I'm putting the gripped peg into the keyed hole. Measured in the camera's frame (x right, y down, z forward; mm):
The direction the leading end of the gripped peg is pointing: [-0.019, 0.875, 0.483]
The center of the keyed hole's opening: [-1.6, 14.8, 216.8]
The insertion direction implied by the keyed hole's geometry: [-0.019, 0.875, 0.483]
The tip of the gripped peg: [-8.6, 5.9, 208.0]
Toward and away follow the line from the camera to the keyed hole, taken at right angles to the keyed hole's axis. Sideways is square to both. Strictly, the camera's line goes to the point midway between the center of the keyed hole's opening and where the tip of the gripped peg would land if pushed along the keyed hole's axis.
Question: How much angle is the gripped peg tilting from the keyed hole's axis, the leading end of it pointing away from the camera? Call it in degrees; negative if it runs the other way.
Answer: 0
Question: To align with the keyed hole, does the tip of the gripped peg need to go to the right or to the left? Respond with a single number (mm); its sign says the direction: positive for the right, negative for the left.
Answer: 7.3
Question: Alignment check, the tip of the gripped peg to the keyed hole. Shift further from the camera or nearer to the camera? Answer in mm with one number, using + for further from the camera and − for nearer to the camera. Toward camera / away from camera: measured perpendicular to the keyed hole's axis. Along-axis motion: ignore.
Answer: 3.3
